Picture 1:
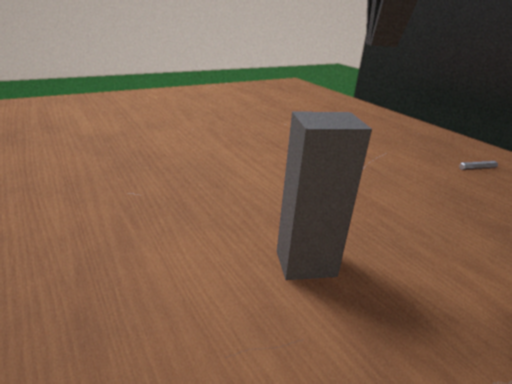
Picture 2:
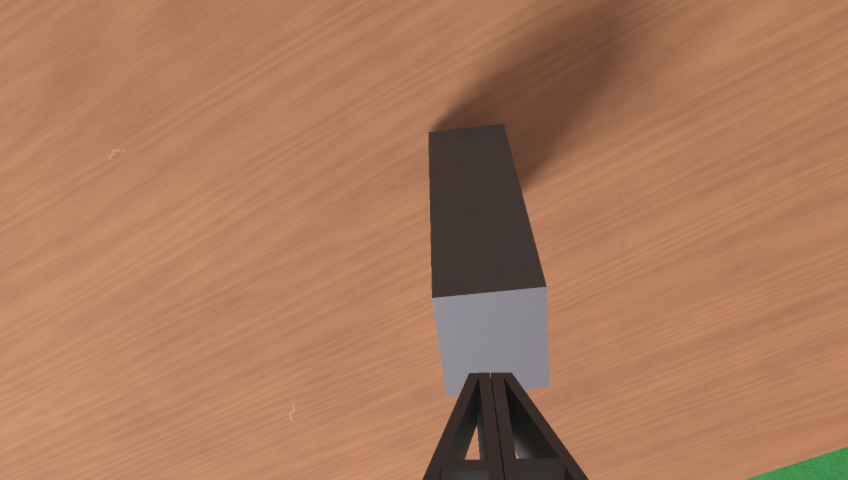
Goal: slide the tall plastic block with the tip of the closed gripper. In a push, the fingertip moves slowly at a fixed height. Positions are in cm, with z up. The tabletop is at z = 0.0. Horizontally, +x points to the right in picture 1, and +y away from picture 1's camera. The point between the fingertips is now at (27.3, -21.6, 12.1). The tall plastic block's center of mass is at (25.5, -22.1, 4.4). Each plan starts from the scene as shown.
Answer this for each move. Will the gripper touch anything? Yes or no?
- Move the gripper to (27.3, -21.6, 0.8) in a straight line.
Yes
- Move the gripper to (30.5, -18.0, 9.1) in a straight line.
No
